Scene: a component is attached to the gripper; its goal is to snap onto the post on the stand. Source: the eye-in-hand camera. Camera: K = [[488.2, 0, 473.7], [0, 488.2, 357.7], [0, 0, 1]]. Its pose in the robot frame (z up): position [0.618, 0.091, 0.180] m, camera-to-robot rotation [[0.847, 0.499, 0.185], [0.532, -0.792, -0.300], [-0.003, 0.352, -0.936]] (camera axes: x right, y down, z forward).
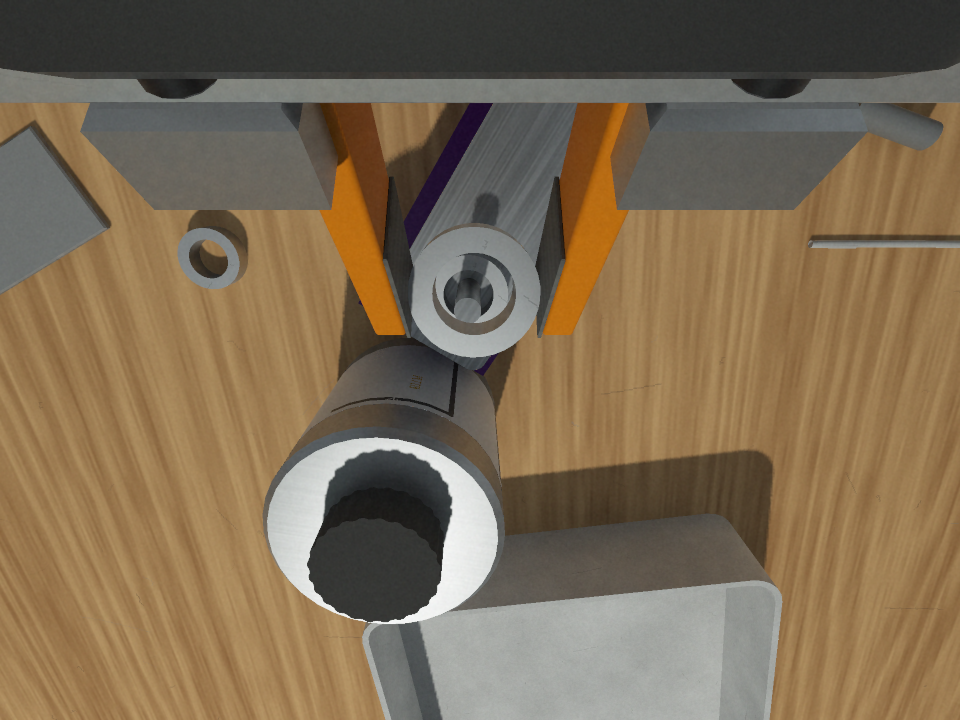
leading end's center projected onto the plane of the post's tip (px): [474, 259]
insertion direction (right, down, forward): [0.00, -0.35, 0.94]
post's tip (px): [467, 311]

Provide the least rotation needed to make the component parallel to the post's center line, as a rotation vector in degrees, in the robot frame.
[0, 0, 0]

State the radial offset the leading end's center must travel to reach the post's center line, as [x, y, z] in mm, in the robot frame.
[5.1, -11.2, 0.0]
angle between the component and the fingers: 42°

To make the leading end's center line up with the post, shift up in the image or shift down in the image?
down
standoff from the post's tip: 28.4 mm
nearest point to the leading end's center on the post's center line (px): [465, 351]
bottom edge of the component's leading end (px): [474, 343]
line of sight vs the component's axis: 12°

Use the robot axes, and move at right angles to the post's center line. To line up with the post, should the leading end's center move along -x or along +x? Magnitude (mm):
+x, 5.1 mm
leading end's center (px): [474, 285]
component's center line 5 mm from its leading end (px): [474, 292]

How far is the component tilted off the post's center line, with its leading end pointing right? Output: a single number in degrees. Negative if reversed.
0

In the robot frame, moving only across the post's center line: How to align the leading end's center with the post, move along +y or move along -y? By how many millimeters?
-y, 11.2 mm
